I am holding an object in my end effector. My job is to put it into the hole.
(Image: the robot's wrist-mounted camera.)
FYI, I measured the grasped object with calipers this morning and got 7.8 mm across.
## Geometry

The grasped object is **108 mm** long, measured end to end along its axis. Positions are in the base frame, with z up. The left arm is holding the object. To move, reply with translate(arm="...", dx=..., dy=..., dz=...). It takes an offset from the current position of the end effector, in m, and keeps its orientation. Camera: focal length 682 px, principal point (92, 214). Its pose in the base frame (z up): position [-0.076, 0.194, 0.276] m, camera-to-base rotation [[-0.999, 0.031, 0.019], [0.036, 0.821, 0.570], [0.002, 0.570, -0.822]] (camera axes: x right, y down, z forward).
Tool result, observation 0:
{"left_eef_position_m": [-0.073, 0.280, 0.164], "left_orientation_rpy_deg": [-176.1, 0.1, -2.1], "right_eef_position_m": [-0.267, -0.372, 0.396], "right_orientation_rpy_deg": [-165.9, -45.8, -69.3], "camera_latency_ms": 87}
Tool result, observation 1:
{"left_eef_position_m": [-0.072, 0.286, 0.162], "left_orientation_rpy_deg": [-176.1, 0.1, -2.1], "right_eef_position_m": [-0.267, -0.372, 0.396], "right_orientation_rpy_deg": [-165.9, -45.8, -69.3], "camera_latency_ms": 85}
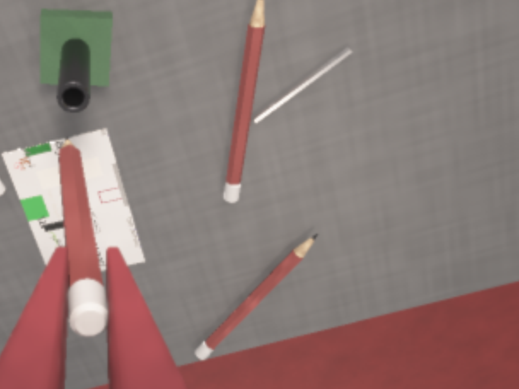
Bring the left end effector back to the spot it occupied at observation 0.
translate(arm="left", dx=-0.001, dy=-0.006, dz=0.002)
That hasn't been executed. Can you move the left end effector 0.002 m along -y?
translate(arm="left", dx=0.000, dy=-0.002, dz=0.000)
